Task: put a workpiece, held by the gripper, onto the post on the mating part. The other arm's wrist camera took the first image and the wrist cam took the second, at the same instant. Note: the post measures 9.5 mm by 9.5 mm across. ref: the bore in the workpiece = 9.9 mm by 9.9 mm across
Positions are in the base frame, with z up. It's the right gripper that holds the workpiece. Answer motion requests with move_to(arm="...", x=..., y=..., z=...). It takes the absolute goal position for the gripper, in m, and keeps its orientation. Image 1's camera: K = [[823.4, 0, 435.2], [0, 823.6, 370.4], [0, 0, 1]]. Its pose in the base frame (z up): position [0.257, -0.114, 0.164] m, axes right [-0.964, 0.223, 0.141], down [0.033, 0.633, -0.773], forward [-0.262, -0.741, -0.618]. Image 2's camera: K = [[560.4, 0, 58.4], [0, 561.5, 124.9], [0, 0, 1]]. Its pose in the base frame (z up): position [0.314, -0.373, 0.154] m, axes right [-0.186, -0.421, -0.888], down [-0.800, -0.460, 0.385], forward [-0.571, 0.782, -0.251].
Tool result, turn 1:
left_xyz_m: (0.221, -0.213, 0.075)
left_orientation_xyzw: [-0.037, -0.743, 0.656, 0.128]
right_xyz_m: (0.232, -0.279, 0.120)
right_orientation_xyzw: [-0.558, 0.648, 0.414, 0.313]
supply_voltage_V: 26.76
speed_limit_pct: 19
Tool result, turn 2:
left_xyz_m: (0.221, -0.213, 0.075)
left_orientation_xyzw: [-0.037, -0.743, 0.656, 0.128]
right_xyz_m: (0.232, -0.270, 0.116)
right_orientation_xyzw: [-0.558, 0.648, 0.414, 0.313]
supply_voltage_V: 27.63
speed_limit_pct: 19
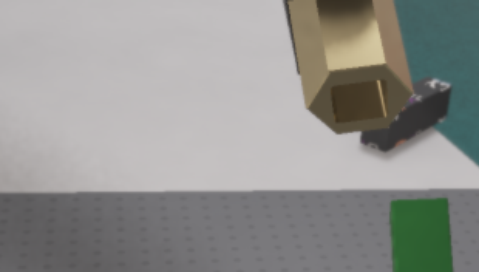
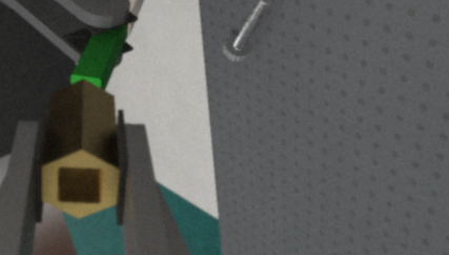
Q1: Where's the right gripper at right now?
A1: (0.232, -0.270, 0.116)
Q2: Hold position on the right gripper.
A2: move_to(arm="right", x=0.232, y=-0.270, z=0.116)
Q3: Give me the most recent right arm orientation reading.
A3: [-0.558, 0.648, 0.414, 0.313]
